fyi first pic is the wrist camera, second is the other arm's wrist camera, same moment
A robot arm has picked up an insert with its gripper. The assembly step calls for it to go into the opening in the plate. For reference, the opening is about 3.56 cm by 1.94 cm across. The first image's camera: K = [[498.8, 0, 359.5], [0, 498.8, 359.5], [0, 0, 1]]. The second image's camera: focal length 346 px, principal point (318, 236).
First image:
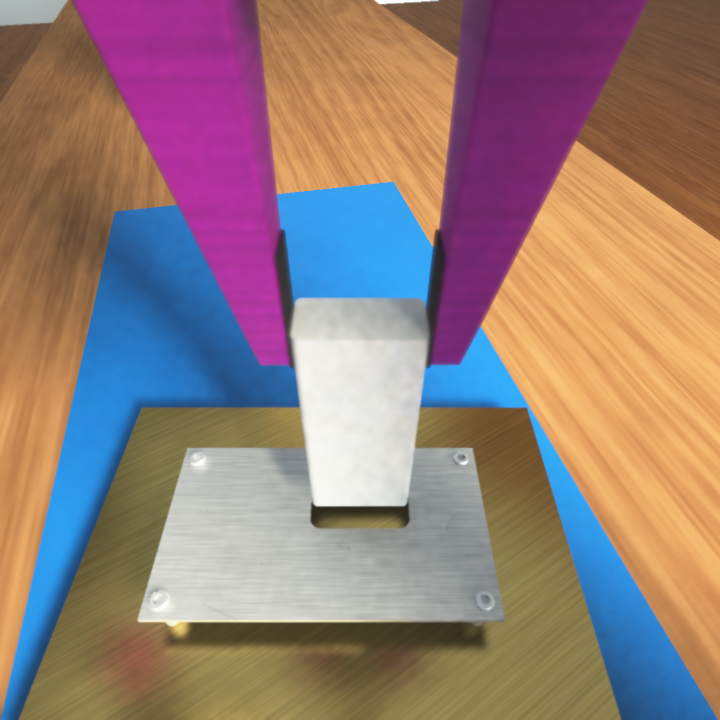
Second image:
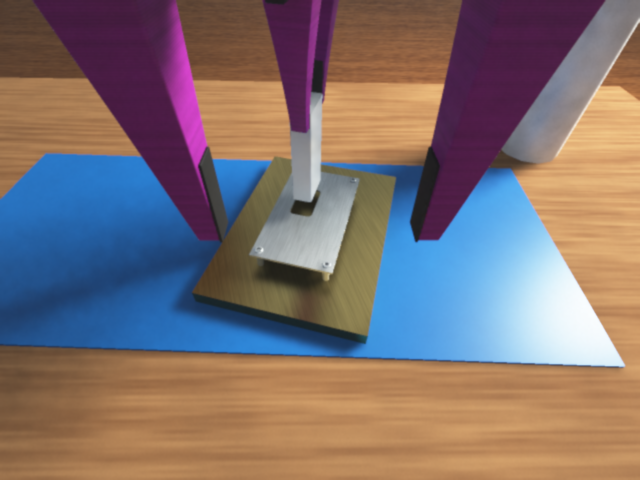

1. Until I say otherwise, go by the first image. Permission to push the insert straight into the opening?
Yes. It's lined up and straight, so guide it straight in.
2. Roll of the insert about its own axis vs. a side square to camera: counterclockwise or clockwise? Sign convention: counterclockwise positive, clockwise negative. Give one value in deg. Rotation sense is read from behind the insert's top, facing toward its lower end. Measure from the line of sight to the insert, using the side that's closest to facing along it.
0
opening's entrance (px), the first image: (359, 503)
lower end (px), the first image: (359, 485)
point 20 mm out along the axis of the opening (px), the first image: (360, 473)
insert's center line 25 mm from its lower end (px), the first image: (359, 442)
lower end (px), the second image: (307, 188)
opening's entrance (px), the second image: (305, 201)
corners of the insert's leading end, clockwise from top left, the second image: (303, 175), (320, 178), (311, 202), (292, 199)
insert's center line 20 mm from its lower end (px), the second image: (307, 168)
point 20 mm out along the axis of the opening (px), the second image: (305, 183)
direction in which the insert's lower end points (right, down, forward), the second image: [-0.02, 0.68, 0.73]
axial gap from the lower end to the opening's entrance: 15 mm
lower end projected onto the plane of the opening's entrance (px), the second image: (307, 201)
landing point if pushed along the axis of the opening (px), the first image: (359, 506)
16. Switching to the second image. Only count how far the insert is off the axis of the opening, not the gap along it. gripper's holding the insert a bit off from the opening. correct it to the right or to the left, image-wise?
to the left
